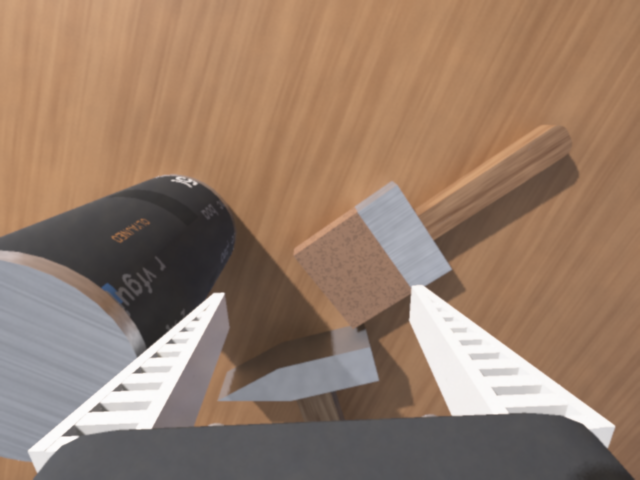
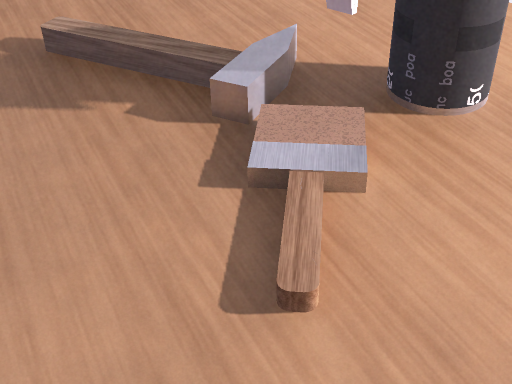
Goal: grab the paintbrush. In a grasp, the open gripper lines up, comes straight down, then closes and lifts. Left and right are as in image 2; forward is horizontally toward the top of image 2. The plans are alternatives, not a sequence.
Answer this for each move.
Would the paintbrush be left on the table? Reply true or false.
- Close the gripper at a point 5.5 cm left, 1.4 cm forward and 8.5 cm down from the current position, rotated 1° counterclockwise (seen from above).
true
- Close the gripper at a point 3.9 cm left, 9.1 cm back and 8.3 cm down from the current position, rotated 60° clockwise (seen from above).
false
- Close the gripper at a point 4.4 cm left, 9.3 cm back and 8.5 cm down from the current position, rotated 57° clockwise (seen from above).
false
